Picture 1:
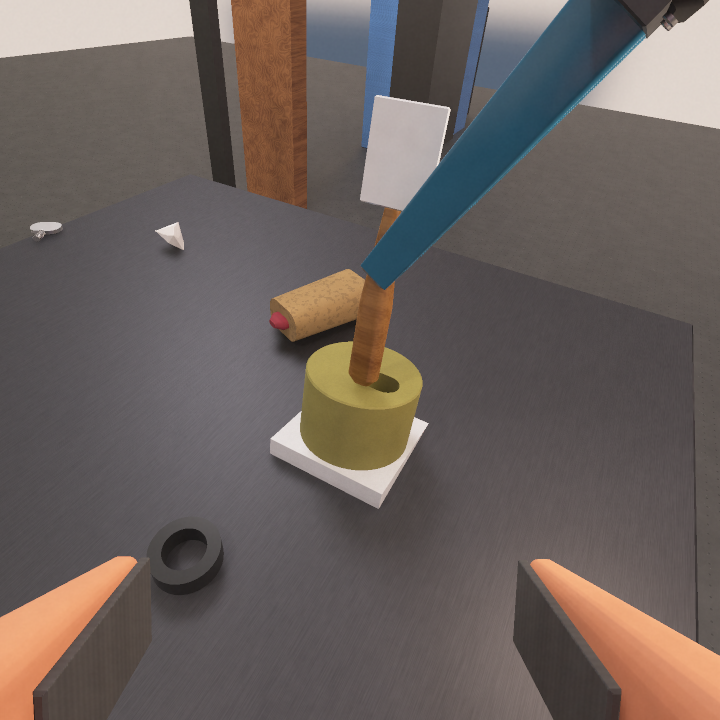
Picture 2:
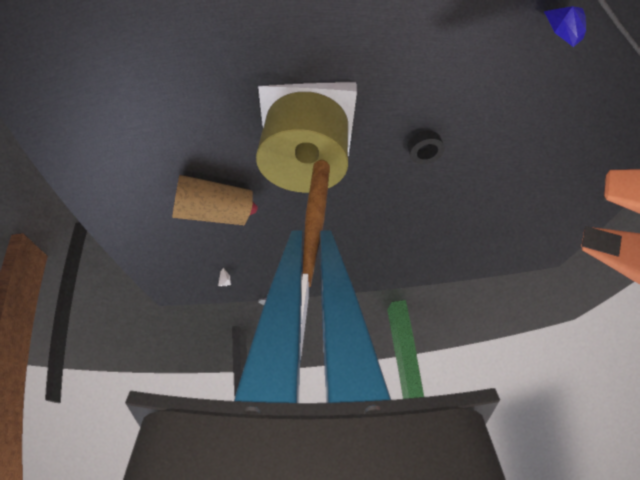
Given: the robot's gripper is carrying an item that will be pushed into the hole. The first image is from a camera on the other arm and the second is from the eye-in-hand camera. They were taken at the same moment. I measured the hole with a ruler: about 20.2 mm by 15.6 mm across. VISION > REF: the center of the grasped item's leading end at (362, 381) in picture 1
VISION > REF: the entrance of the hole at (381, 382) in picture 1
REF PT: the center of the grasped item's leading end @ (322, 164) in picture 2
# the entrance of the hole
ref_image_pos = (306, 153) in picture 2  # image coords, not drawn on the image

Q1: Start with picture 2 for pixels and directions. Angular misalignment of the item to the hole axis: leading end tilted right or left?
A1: Right
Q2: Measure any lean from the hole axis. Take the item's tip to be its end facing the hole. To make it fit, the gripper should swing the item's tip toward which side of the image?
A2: Left
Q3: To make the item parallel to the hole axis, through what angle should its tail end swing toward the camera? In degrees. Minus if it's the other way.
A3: +1
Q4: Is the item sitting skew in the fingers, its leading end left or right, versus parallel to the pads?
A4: Right
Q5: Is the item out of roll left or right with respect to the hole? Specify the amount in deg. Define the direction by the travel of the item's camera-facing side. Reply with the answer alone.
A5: Left, 1 degree
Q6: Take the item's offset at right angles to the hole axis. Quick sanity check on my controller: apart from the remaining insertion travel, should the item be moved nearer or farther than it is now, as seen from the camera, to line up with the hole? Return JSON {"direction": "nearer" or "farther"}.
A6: {"direction": "nearer"}
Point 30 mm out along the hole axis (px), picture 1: (391, 332)
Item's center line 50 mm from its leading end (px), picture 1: (378, 289)
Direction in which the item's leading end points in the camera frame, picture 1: [-0.15, 0.86, 0.49]
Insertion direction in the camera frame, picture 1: [-0.14, 0.84, 0.53]
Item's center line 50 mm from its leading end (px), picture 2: (313, 228)
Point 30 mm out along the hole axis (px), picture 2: (302, 188)
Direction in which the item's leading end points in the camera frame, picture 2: [0.10, -0.86, 0.49]
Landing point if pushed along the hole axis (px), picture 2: (322, 160)
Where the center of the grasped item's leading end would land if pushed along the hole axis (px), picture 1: (361, 386)
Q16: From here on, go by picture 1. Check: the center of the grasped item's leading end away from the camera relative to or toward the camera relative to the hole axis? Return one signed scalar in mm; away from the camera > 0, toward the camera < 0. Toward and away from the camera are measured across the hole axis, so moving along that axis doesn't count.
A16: -8
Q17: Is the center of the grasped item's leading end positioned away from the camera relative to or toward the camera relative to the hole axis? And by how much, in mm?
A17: Toward, 8 mm
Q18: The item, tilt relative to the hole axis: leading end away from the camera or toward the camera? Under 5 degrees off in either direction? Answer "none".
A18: none
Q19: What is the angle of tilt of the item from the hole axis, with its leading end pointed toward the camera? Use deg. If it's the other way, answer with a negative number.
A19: +3
